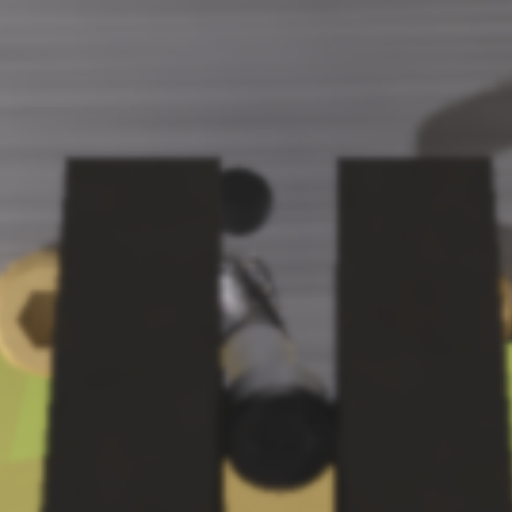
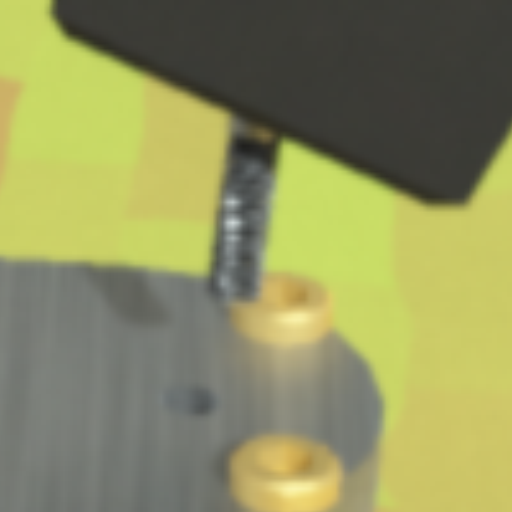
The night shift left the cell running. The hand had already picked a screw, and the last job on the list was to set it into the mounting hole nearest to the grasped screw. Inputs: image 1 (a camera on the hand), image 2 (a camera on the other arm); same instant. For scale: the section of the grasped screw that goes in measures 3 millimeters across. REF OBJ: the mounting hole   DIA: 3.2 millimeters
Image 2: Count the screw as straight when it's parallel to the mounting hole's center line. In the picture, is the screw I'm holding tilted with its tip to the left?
Yes
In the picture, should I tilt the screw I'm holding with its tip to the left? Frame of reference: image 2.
No
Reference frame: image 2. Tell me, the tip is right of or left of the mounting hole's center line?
right
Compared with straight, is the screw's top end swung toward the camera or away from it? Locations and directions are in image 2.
The top end is swung away from the camera.
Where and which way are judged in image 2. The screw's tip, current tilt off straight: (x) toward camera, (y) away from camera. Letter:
x
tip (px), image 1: [236, 280]
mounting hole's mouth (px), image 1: [238, 201]
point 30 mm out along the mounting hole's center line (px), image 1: [229, 410]
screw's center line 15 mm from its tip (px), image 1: [273, 408]
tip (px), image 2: [232, 295]
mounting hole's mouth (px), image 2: [190, 400]
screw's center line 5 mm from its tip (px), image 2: [245, 206]
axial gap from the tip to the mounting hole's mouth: 6 mm
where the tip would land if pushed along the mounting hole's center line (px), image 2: [224, 402]
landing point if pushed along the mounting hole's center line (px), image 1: [238, 240]
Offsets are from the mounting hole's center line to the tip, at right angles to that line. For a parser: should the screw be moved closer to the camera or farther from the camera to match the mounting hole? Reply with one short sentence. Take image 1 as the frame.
It should be moved closer to the camera.
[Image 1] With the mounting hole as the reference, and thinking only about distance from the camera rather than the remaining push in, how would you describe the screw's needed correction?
Closer to the camera
